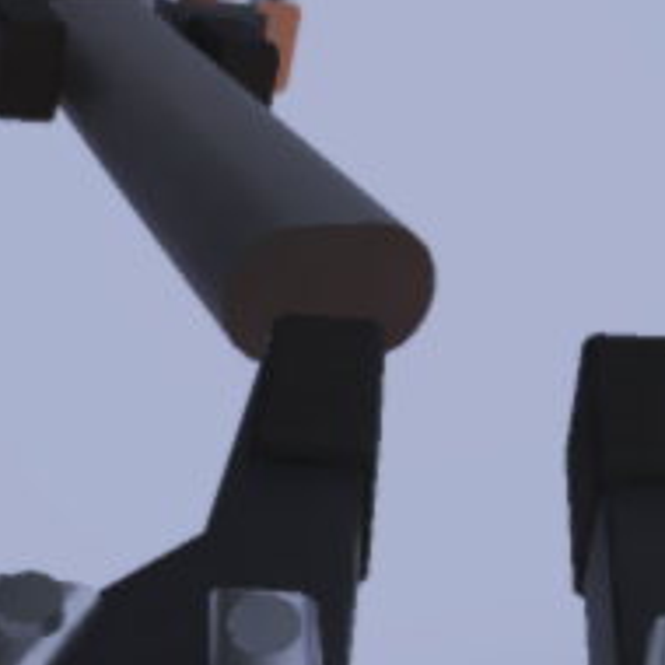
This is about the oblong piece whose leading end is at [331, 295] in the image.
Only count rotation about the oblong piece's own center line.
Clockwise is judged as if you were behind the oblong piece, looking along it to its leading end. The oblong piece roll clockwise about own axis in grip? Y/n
Yes

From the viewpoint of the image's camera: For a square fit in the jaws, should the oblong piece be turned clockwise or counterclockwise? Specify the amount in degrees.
Clockwise, 5°

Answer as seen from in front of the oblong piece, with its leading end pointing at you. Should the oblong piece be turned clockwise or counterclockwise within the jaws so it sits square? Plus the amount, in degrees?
Clockwise, 5°
